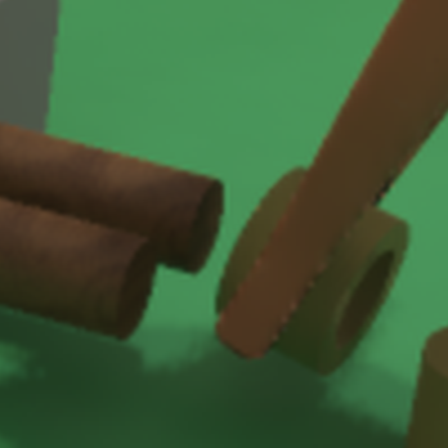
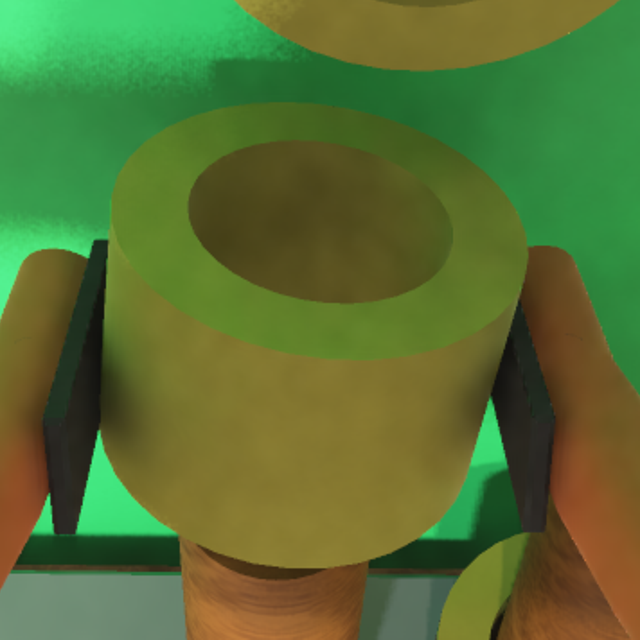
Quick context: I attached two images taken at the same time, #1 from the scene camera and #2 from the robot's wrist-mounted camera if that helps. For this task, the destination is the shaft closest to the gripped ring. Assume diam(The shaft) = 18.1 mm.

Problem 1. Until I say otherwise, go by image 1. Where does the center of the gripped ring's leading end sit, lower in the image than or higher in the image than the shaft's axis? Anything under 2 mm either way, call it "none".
none
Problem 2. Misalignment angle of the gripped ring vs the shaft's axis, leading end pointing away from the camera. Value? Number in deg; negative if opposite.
1
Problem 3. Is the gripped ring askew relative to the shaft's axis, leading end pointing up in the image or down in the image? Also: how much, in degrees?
Up, 13°
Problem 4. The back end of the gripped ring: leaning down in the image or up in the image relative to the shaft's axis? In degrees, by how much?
Down, 13°
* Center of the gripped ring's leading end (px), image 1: x=260, y=243
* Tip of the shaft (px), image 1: x=206, y=227
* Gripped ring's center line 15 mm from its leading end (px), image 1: x=332, y=282
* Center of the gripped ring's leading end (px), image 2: x=285, y=419
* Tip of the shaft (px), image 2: x=277, y=486
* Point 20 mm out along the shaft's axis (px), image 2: x=281, y=356
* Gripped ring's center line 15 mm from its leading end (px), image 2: x=309, y=283
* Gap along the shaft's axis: 10.8 mm
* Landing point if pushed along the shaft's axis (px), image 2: x=283, y=485
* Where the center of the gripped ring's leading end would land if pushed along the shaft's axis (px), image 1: x=205, y=228
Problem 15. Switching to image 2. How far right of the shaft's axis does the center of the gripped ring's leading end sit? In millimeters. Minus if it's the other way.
0.5
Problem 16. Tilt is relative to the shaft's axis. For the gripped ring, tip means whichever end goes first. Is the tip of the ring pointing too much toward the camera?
Yes
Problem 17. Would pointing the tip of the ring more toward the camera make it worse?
Yes
